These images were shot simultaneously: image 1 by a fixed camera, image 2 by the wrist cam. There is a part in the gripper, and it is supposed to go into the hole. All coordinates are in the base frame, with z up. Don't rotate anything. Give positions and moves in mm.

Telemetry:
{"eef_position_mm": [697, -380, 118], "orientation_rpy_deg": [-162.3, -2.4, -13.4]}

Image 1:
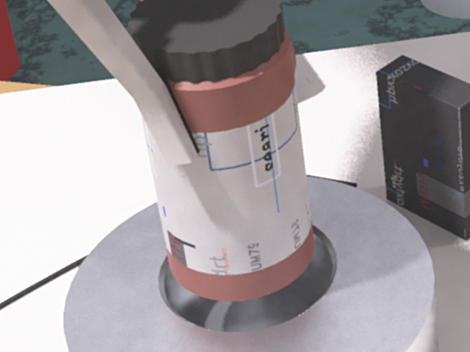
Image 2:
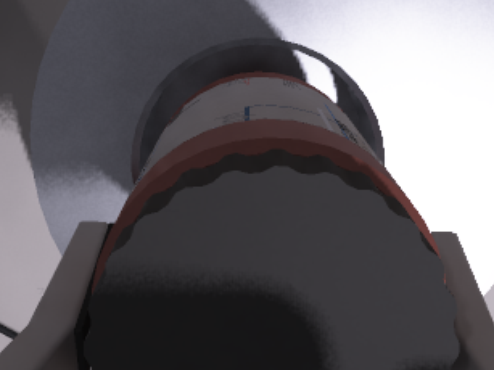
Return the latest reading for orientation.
[-162.3, -2.4, -13.4]
